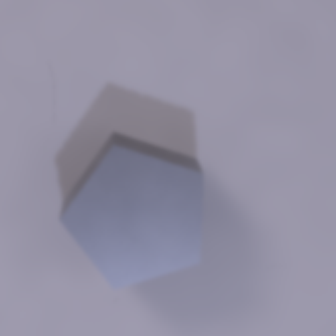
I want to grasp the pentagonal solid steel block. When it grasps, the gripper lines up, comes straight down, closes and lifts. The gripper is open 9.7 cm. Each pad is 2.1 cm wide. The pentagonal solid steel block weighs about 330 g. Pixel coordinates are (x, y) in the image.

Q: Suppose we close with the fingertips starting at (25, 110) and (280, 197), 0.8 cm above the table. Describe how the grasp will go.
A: It's held firmly, and lifts cleanly.
